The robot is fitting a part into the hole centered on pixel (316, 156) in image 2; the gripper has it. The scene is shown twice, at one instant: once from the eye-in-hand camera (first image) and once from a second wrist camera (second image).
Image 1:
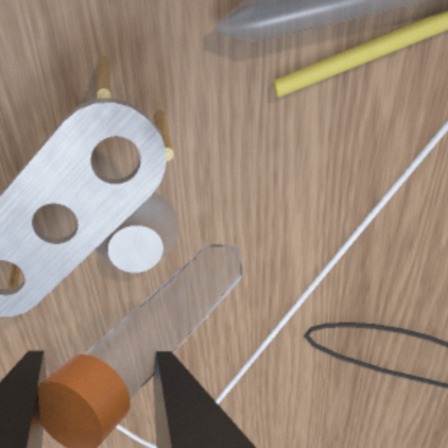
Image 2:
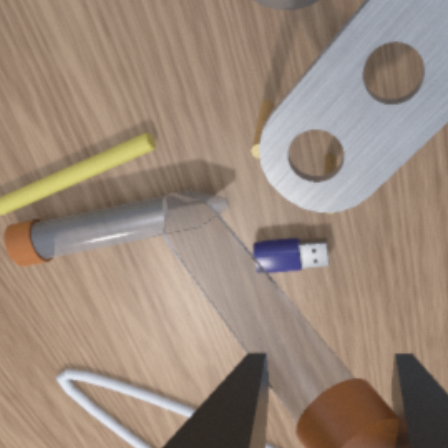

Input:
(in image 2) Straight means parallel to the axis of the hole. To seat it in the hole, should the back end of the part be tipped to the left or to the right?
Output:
left

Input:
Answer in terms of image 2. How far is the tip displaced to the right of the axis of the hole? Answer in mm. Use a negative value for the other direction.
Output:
-39

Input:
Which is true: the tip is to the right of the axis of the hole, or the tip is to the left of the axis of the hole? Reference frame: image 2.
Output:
left

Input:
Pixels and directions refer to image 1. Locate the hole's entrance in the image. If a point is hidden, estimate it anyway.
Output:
(115, 160)

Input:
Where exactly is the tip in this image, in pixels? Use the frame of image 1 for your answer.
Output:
(235, 250)

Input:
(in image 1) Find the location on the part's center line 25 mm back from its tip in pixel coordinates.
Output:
(202, 283)

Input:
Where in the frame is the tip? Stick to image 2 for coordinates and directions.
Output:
(170, 199)

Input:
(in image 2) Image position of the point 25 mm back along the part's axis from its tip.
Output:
(210, 251)

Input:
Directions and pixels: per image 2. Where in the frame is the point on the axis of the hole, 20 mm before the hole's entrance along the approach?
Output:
(314, 187)

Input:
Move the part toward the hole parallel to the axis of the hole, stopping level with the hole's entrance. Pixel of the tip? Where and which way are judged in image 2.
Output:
(195, 128)

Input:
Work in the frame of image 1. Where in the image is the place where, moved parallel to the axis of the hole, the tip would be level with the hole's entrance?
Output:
(215, 185)

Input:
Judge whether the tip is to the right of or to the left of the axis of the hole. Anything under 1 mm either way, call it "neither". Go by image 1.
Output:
right
